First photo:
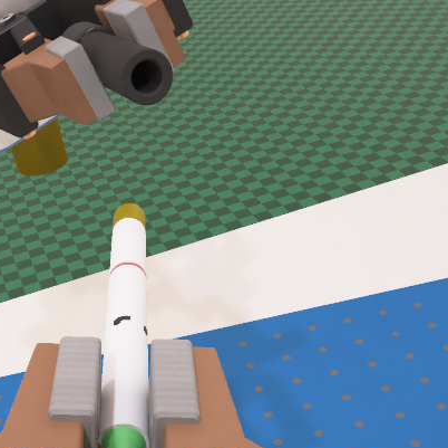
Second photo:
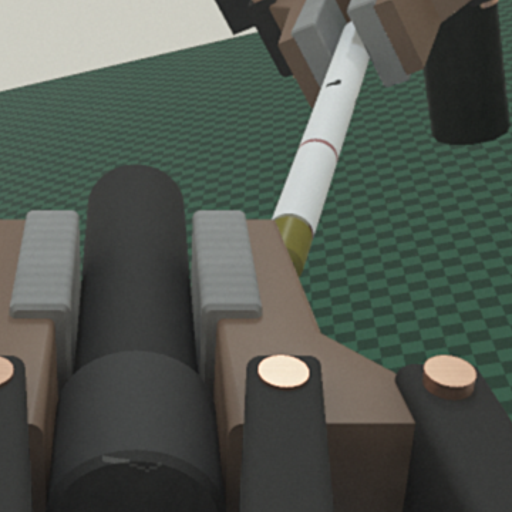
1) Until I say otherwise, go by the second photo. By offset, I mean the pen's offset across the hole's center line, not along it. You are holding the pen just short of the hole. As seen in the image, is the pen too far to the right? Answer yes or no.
Yes
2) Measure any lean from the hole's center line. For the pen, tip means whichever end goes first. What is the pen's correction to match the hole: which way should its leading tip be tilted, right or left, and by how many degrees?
Right, 19 degrees
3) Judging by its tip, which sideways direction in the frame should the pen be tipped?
Right
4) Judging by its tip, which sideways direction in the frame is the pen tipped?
Left
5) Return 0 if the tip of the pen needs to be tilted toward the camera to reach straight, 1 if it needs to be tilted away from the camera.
0
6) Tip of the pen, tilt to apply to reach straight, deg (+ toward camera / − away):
3°
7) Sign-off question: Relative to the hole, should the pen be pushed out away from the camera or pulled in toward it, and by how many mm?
In toward the camera, 23.9 mm
